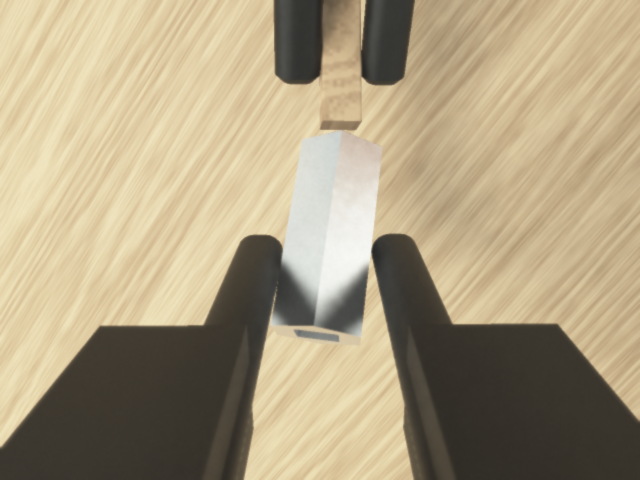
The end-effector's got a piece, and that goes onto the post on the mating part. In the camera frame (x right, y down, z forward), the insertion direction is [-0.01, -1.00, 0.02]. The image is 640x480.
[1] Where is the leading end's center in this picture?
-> [342, 153]
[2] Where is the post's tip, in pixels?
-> [340, 125]
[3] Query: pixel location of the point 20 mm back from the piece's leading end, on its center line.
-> [332, 227]
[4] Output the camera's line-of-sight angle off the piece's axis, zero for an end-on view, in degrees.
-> 61
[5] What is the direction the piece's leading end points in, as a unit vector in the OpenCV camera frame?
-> [0.14, -0.93, 0.33]
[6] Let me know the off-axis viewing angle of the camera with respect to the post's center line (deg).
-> 76
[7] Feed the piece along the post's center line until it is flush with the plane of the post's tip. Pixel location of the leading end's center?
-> [342, 128]
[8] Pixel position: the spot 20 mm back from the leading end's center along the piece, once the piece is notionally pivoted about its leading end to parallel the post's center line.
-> [343, 233]
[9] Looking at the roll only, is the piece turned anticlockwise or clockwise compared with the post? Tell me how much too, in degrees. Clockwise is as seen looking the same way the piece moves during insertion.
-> 9° anticlockwise
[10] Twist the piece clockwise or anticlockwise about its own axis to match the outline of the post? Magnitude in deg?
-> 9° clockwise
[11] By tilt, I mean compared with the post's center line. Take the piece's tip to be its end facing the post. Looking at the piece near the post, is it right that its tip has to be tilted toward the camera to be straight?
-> Yes
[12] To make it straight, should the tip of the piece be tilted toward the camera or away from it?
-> The tip should be tilted 19° toward the camera.
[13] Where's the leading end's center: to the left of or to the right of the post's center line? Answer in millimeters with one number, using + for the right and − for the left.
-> +1
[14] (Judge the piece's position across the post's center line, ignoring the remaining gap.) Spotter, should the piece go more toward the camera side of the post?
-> Yes
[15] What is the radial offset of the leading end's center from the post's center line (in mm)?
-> 3
